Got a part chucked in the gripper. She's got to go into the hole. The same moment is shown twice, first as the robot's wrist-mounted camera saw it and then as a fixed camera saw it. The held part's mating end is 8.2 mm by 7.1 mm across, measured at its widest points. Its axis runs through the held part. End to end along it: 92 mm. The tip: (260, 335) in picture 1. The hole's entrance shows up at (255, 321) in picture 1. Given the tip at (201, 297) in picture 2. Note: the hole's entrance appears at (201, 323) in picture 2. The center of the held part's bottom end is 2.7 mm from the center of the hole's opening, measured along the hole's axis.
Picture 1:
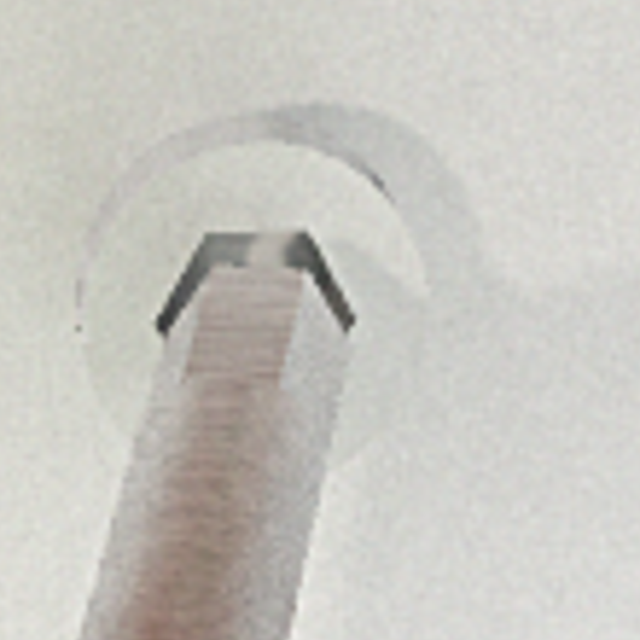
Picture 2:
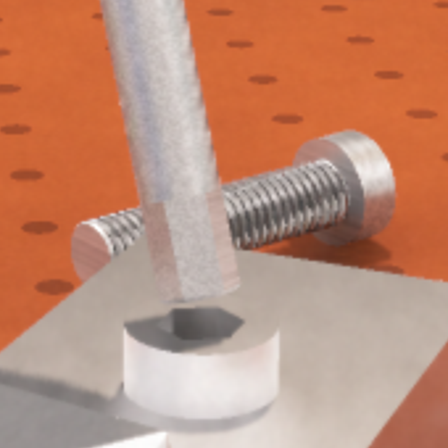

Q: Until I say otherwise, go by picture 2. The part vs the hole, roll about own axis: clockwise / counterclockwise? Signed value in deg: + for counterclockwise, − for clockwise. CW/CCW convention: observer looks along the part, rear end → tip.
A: 0
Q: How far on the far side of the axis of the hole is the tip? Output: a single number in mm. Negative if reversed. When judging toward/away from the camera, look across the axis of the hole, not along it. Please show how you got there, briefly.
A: Picture 2: tip at (201, 297), hole at (201, 323)
Picture 1: tip at (260, 335), hole at (255, 321)
Let g be the gap along the axis, d the offset away from picture 2's camera, and s the offset to the right in picture 2
s ≈ 0.0 mm
In picture 2 it looks 2.5 mm out along the axis: 0.92 g + 0.39 d = 2.5
In picture 1 it looks 0.0 mm across the axis (right is positive): -1.0 d - 0.01 s = 0.0
Solving: g = 2.7 mm, d = 0.0 mm
Answer: 0.0
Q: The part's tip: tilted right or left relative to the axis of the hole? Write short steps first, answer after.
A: Tip at (201, 297)
20 mm back along its center line: (160, 96)
If it were straight, that would be at (202, 101)
The difference has a component of 42.5 px left
At about 10.31 px/mm, that's 42.5 / 10.31 = 4.1 mm
Its rear end leans asin(4.1 / 20) = 12° that way, so its tip points right
Answer: right
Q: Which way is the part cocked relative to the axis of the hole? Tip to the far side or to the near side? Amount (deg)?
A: near side, 18 degrees
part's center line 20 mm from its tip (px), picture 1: (195, 592)
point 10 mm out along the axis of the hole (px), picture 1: (274, 373)
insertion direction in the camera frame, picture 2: [0.00, 0.97, 0.24]
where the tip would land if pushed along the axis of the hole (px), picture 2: (200, 323)
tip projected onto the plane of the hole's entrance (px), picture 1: (255, 322)
